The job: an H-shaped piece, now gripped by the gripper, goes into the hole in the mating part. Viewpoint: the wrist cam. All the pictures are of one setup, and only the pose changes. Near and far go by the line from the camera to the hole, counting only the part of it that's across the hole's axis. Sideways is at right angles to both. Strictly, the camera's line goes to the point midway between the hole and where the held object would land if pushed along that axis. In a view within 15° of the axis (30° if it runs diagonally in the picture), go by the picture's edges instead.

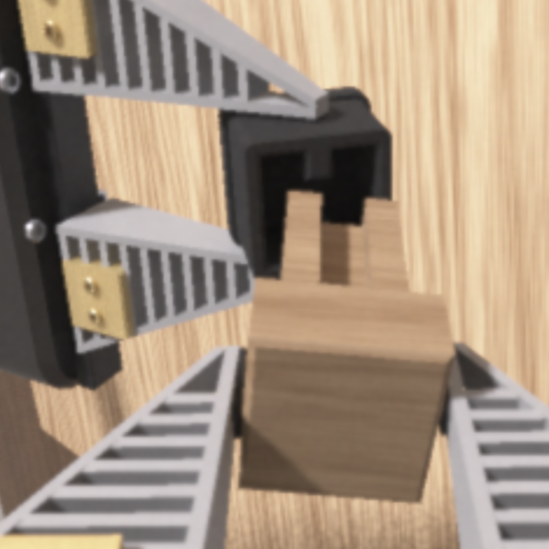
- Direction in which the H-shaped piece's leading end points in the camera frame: [0.03, -0.59, 0.81]

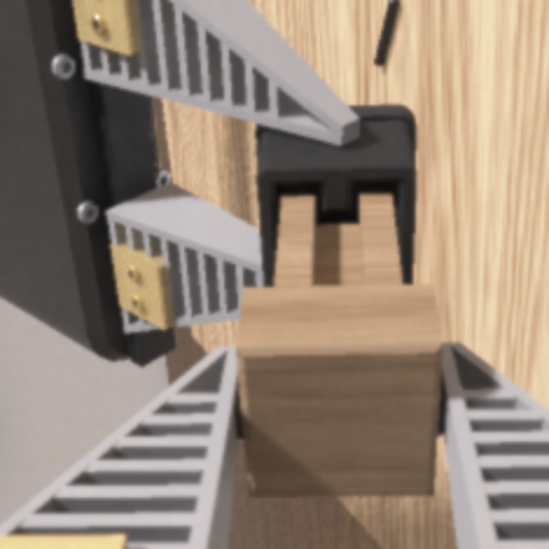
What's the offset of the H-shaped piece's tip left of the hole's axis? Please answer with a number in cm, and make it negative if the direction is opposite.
0.00
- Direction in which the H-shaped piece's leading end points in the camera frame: [0.03, -0.59, 0.81]

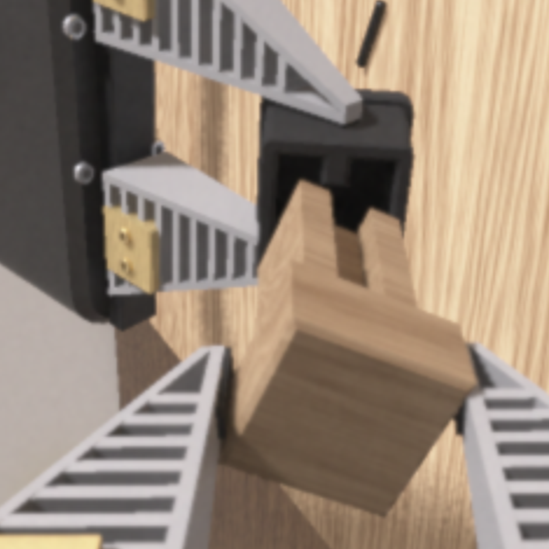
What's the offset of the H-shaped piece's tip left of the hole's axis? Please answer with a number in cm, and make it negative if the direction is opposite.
0.10
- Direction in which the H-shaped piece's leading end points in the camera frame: [-0.02, -0.59, 0.81]
